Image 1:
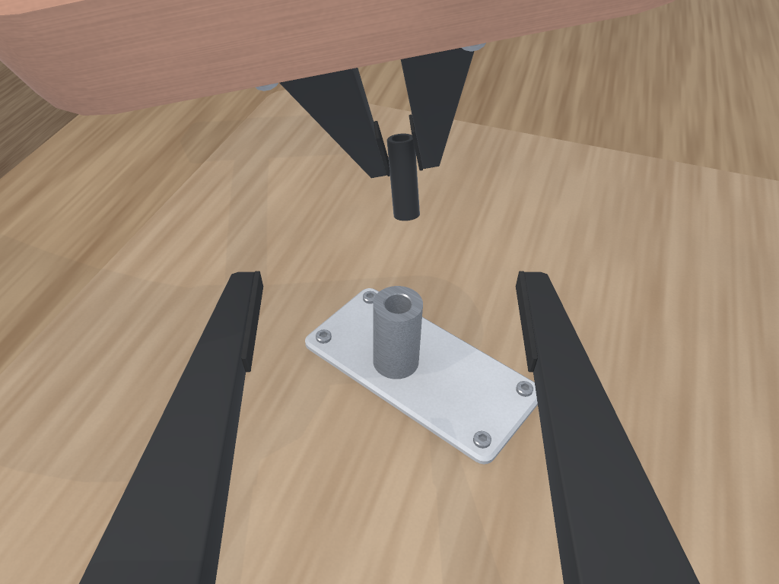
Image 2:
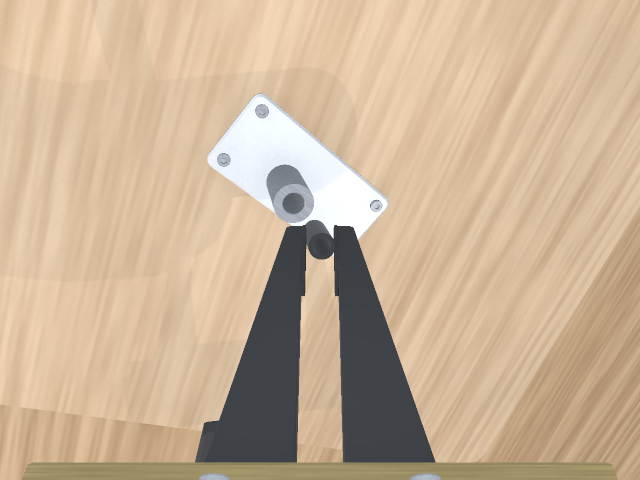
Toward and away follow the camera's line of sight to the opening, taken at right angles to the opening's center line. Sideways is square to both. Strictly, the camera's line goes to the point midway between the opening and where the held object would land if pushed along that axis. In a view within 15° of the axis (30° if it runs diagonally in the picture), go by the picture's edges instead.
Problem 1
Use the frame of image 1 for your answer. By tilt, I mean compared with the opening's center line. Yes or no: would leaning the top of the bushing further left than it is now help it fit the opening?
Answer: no
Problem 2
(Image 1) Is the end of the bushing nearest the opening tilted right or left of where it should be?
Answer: right
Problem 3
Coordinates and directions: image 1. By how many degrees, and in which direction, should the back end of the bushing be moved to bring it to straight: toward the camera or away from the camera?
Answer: 12°, toward the camera
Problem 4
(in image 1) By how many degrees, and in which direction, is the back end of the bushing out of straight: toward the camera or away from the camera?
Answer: 12°, away from the camera
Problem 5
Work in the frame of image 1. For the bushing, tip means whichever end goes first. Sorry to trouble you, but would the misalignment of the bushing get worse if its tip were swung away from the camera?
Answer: No
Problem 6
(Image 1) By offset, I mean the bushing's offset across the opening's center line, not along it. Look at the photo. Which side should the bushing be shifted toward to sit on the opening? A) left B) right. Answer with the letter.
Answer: A
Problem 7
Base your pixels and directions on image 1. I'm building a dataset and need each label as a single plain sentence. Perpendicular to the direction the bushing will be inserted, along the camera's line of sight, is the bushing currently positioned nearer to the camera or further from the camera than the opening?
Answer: It is positioned further from the camera.
